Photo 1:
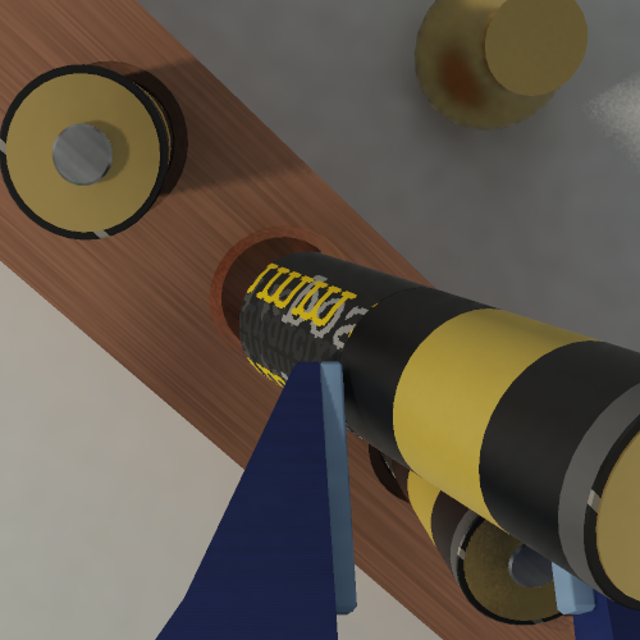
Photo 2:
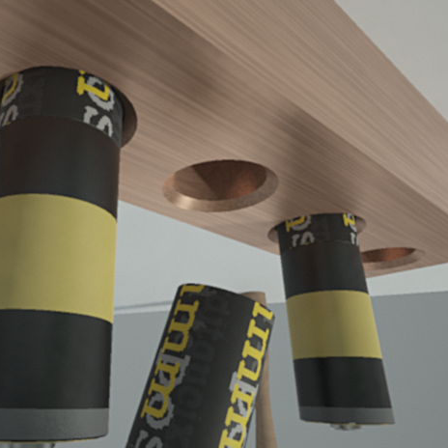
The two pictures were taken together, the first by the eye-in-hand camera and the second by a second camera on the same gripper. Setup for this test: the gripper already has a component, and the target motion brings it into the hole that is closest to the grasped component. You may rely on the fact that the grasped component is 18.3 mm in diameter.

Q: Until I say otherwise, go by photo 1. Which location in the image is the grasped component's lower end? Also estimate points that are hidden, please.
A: [300, 318]
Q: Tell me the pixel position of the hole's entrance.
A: [282, 299]
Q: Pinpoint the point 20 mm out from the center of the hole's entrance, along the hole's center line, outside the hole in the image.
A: [297, 327]
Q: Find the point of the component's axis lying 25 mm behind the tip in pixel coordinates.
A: [399, 364]
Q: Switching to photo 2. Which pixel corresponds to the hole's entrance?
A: [219, 189]
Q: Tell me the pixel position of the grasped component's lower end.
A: [225, 301]
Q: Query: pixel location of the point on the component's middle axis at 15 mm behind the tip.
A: [202, 383]
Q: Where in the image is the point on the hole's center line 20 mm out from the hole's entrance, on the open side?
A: [225, 285]
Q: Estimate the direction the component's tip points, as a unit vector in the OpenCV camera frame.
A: [0.34, -0.87, 0.37]
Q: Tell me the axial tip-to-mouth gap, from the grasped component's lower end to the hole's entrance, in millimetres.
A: 22.6 mm
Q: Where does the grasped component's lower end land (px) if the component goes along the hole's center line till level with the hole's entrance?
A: [218, 192]
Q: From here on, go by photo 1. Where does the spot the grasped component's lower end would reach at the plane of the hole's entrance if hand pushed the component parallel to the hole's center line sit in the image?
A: [282, 289]
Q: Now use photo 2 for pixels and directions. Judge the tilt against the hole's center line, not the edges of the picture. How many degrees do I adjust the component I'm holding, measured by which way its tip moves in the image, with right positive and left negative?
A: -18.5°
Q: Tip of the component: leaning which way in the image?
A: Right
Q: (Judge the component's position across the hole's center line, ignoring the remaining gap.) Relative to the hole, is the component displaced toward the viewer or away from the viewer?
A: Away from the viewer
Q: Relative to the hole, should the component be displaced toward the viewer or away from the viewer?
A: Toward the viewer
